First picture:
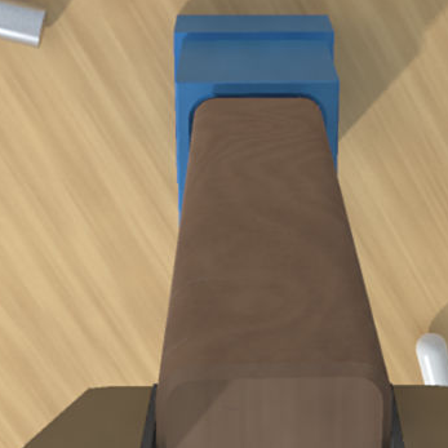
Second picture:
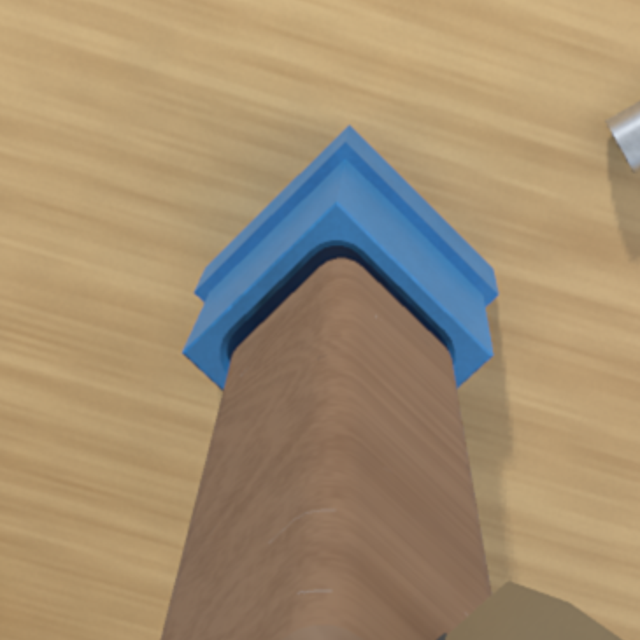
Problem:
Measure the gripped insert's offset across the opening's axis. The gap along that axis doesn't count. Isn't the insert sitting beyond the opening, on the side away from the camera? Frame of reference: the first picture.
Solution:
No

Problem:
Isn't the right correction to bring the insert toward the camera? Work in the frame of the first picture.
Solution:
No

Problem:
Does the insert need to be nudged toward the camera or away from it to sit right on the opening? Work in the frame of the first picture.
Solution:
Away from it

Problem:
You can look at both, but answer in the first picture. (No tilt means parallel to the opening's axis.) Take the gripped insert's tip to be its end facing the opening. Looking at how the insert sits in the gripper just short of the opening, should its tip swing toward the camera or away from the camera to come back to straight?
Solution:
Its tip should swing 2° toward the camera.

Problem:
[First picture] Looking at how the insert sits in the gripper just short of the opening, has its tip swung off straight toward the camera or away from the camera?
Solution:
Its tip has swung 2° away from the camera.
